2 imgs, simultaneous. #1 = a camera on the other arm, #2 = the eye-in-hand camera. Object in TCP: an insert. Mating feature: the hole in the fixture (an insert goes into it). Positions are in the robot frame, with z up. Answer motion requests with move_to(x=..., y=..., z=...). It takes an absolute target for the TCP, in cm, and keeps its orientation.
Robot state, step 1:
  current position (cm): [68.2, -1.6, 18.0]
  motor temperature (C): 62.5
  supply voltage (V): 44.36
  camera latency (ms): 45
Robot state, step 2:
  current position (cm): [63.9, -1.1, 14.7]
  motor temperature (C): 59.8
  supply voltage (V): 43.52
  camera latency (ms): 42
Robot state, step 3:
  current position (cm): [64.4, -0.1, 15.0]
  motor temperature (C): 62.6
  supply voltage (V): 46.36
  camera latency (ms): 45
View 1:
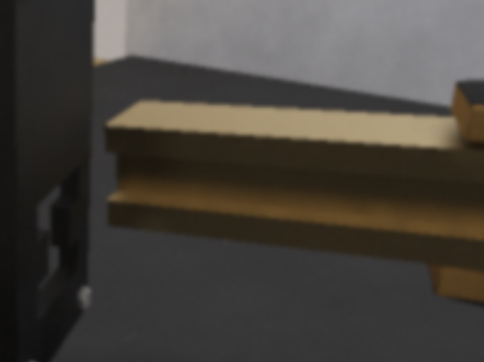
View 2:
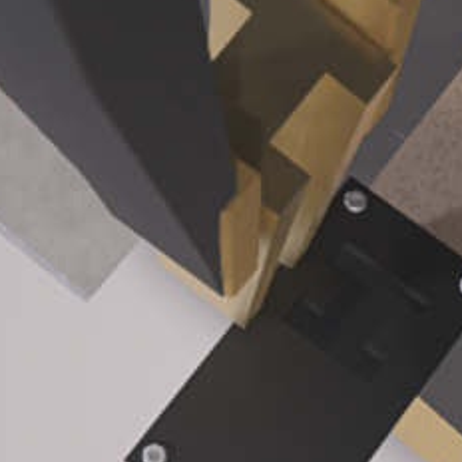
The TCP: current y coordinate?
-0.1 cm

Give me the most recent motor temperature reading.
62.6 C

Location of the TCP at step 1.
[68.2, -1.6, 18.0]
